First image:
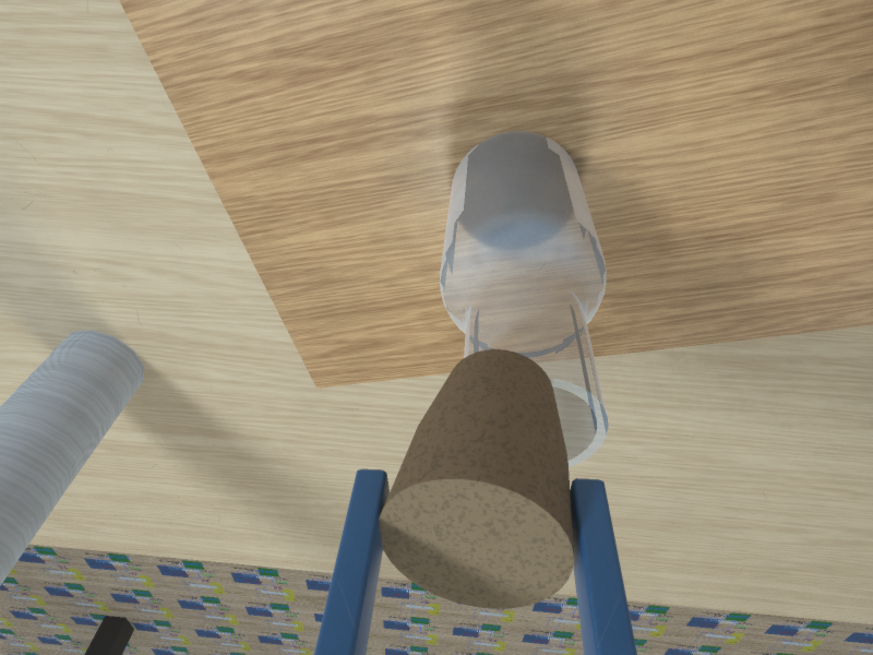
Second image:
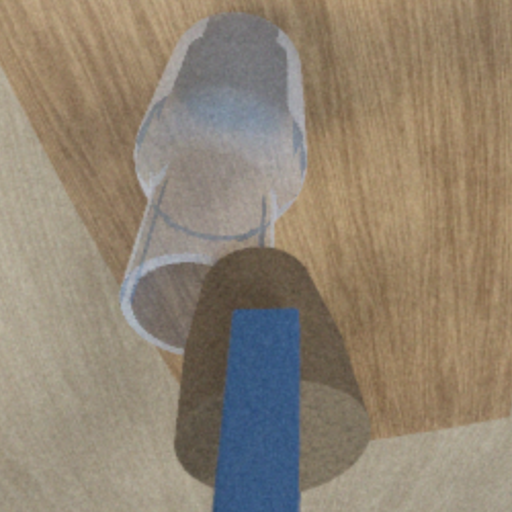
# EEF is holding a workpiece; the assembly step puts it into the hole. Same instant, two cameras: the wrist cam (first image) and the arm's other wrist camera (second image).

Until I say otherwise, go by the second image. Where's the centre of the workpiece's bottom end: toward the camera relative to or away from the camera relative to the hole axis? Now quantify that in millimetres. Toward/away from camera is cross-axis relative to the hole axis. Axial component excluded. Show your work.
The second image: leading end at (257, 292), hole at (194, 310)
The first image: leading end at (499, 393), hole at (532, 429)
Let g be the gap along the axis, d the offset away from the second image's camera, and s the offset to the right in the second image
s ≈ 14.6 mm
In the second image it looks -6.5 mm out along the axis: 0.75 g + 0.66 d - 0.04 s = -6.5
In the first image it looks -7.4 mm across the axis (right is positive): 0.95 d + 0.31 s = -7.4
Solving: g = 3.2 mm, d = -12.6 mm
So: 12.6 mm toward
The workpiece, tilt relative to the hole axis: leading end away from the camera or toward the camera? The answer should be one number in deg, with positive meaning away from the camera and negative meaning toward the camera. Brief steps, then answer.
Leading end at (257, 292)
10 mm back along its center line: (260, 320)
If it were straight, that would be at (255, 324)
The difference has a component of 4.3 px toward the camera
At about 2.96 px/mm, that's 4.3 / 2.96 = 1.5 mm
Its back end leans asin(1.5 / 10) = 9° that way, so its leading end points away from the camera
So: 9
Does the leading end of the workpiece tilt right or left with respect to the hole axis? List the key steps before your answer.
Leading end at (257, 292)
10 mm back along its center line: (260, 320)
If it were straight, that would be at (255, 324)
The difference has a component of 4.2 px right
At about 4.48 px/mm, that's 4.2 / 4.48 = 0.9 mm
Its back end leans asin(0.9 / 10) = 5° that way, so its leading end points left
So: Left
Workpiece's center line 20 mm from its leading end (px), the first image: (489, 450)
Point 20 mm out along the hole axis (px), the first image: (537, 493)
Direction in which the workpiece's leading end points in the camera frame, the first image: [0.21, -0.52, 0.83]
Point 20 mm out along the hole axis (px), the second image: (184, 373)
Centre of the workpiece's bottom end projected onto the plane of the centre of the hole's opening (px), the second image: (257, 282)
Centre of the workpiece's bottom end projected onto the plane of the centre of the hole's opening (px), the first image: (499, 384)
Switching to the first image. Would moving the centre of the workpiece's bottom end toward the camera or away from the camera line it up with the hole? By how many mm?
17.5 mm away
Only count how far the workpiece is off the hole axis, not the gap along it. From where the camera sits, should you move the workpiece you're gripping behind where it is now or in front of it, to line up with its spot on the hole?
Behind
